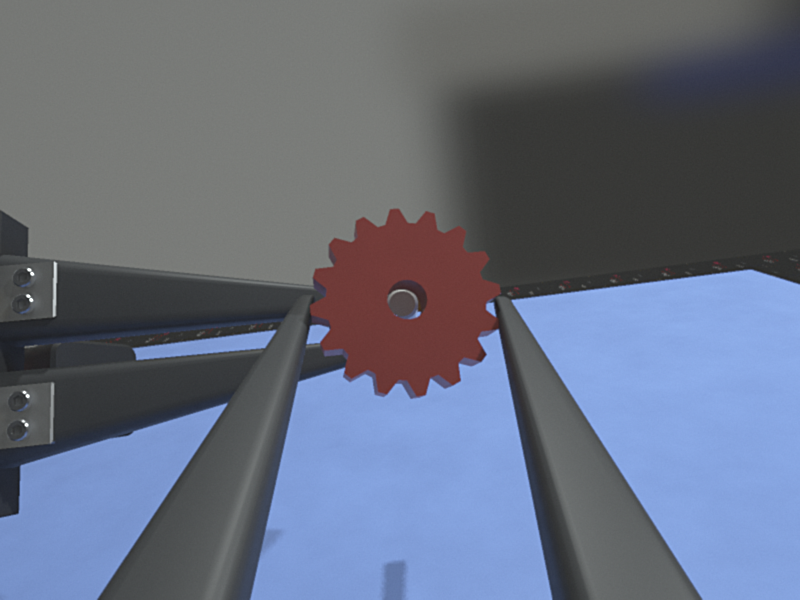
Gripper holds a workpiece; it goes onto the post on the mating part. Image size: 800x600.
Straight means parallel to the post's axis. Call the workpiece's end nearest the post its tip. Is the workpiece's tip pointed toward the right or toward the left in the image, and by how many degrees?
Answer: Toward the left, 6.8°

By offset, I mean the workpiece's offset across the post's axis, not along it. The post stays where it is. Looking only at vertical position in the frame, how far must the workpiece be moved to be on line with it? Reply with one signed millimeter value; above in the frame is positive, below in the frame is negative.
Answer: +3 mm

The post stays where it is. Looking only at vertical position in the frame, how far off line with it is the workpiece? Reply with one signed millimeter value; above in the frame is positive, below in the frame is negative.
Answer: -3 mm
